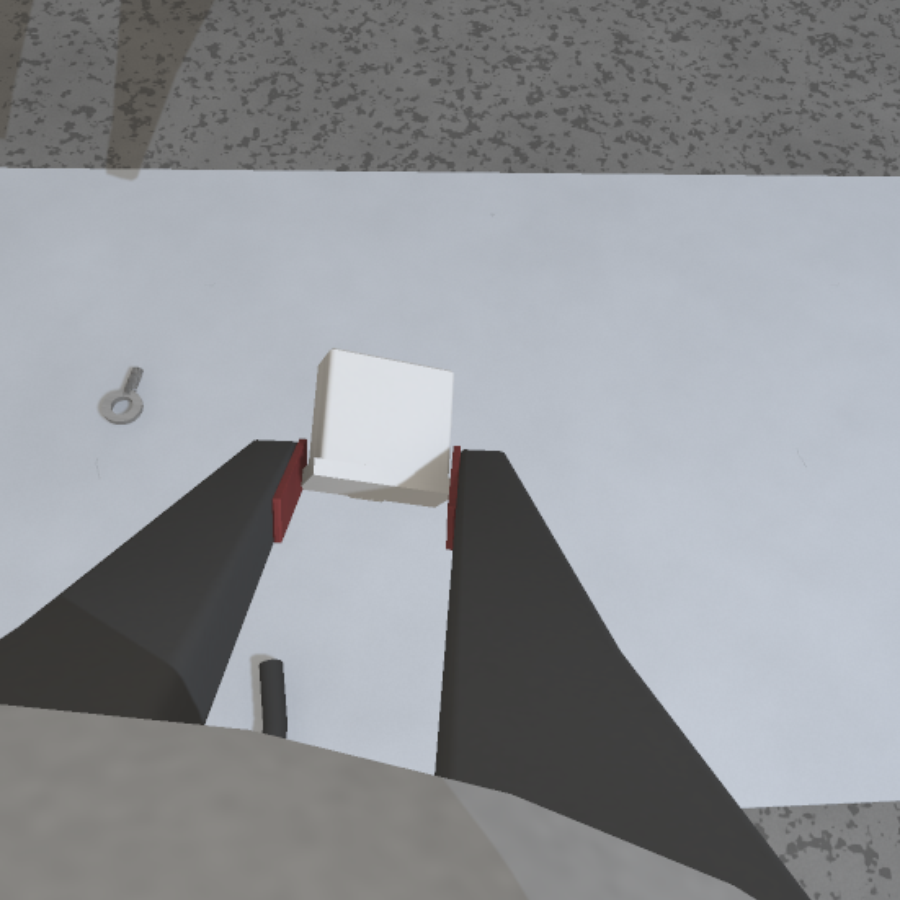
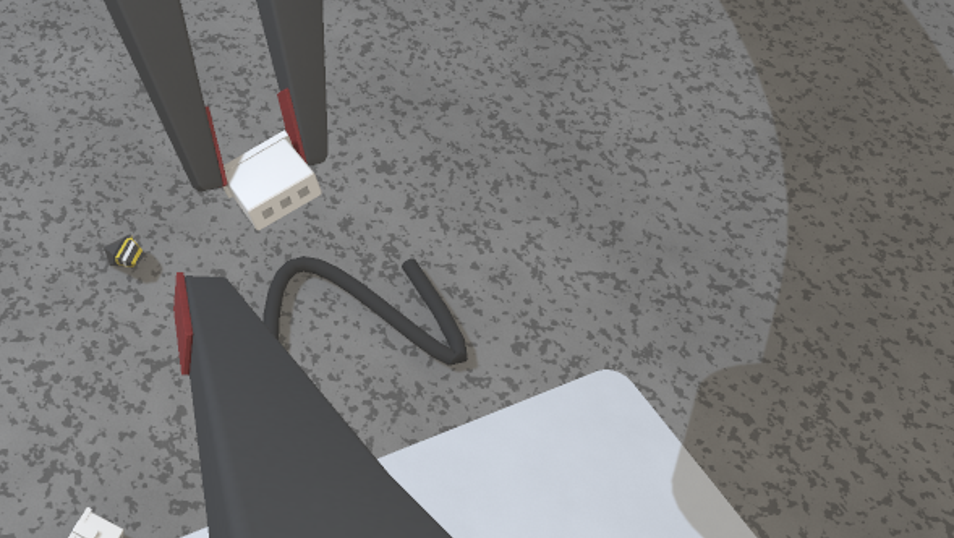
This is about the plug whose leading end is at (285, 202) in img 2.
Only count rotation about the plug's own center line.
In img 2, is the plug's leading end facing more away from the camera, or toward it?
toward
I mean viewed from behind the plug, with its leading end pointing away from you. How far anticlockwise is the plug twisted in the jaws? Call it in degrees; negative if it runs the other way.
-21.4
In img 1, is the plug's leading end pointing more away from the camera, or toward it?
away
